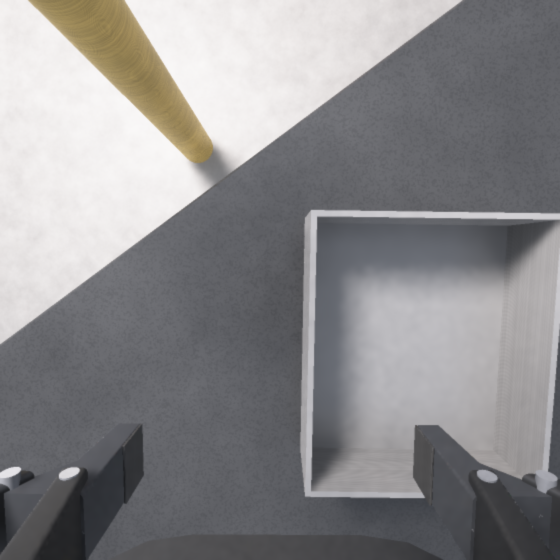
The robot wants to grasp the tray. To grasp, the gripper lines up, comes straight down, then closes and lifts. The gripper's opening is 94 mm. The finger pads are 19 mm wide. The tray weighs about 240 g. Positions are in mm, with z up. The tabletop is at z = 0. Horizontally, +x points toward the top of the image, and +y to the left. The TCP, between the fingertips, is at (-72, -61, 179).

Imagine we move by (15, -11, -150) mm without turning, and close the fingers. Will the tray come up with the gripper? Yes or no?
Yes

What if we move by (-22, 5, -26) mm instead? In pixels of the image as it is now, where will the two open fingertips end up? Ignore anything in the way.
(156, 464) and (377, 465)
